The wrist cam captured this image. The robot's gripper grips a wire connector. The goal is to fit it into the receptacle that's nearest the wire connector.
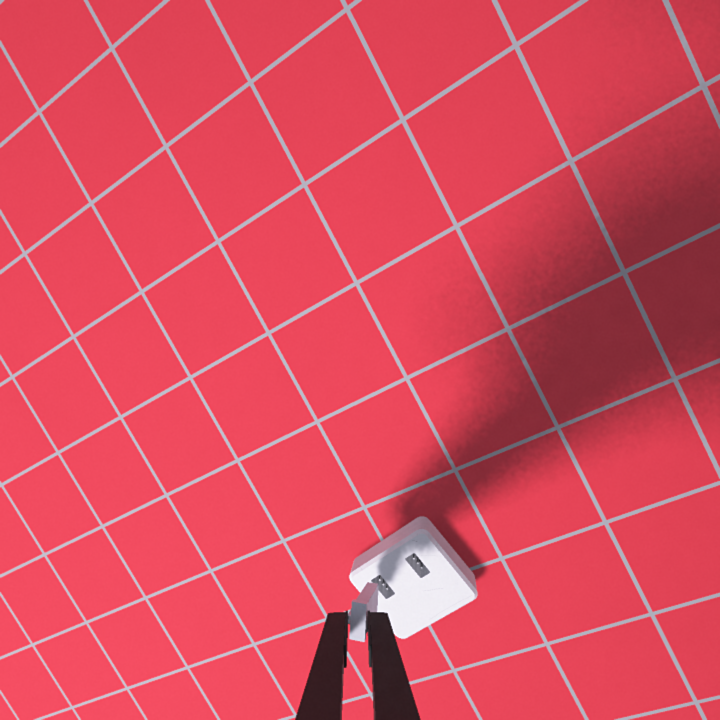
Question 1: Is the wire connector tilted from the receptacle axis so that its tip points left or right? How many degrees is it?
right, 8°

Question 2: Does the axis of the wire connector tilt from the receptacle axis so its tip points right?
yes

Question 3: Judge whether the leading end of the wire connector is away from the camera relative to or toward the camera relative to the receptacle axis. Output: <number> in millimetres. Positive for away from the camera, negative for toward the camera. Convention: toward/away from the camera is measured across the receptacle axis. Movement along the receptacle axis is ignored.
-1.4

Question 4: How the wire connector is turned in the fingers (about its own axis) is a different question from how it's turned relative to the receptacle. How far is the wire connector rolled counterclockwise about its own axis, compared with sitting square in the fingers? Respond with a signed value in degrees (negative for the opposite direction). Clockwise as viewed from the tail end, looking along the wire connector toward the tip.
-4

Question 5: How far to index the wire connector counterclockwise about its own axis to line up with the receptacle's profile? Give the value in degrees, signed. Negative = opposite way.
39

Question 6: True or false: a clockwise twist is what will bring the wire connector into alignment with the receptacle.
False

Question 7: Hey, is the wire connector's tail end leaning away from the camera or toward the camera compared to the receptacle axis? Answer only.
toward

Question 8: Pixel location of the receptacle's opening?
(383, 587)

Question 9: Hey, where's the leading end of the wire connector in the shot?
(372, 596)

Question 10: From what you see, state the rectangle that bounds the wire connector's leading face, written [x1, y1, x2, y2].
[365, 581, 378, 611]

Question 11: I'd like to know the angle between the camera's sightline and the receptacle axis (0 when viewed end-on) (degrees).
40°

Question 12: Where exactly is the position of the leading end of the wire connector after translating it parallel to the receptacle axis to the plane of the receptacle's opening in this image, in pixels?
(374, 582)
